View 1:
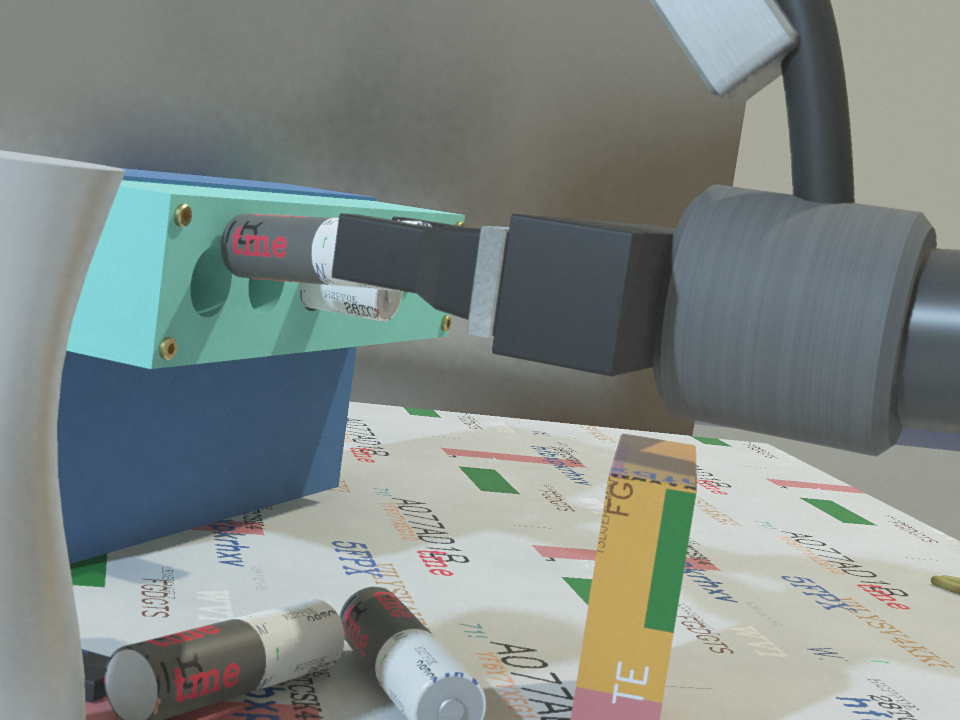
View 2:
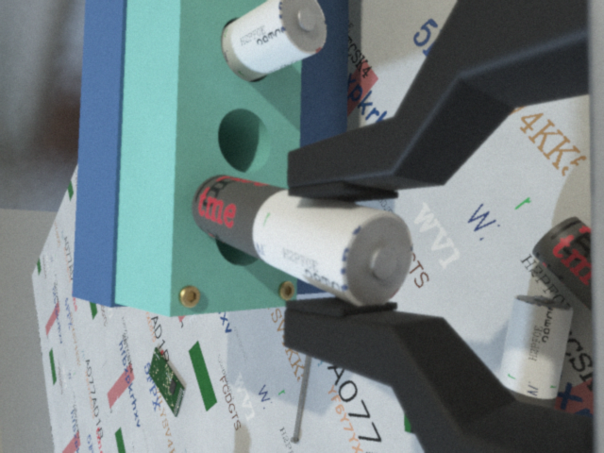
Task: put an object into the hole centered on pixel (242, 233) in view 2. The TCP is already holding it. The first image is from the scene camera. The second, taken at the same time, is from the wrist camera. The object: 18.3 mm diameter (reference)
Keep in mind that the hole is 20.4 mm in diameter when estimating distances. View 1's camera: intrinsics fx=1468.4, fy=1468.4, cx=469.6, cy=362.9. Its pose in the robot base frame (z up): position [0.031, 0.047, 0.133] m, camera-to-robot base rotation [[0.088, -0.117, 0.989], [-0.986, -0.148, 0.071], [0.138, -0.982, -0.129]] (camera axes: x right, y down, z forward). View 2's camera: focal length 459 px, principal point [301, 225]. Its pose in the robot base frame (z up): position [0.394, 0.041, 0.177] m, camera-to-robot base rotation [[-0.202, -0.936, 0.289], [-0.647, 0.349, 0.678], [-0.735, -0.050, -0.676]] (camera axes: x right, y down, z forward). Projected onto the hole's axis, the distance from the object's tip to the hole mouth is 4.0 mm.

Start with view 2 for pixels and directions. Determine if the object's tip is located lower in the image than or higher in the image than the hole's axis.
higher

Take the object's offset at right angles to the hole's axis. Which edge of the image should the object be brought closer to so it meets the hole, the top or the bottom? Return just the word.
bottom

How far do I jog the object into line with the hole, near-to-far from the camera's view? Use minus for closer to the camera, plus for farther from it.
+10 mm

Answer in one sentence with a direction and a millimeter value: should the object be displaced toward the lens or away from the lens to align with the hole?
It should be displaced 10 mm away from the lens.

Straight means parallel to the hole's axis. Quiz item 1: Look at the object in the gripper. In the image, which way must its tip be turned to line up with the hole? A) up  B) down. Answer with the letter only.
B

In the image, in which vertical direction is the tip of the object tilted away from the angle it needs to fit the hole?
Up

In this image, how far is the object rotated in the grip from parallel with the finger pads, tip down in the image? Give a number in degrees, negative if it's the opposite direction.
-13

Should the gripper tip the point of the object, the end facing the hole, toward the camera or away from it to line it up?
Toward the camera

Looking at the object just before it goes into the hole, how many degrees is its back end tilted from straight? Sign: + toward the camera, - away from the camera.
+7°

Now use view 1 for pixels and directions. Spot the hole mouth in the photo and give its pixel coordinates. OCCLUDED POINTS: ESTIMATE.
[211, 281]

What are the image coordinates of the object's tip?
[243, 245]

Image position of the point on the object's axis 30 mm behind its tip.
[321, 250]

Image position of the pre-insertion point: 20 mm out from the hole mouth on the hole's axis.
[271, 293]

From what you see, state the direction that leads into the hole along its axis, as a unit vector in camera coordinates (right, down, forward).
[-0.90, -0.18, 0.39]

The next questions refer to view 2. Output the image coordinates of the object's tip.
[220, 205]

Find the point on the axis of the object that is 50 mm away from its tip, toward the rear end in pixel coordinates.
[328, 243]

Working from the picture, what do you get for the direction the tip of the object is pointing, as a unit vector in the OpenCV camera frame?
[-0.58, -0.19, 0.79]

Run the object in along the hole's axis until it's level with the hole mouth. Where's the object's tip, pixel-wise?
[213, 206]

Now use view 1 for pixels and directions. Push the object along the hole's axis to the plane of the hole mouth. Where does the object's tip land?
[231, 243]

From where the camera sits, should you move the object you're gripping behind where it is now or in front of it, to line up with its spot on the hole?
In front

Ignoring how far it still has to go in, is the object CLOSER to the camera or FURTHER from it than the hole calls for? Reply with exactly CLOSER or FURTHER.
FURTHER
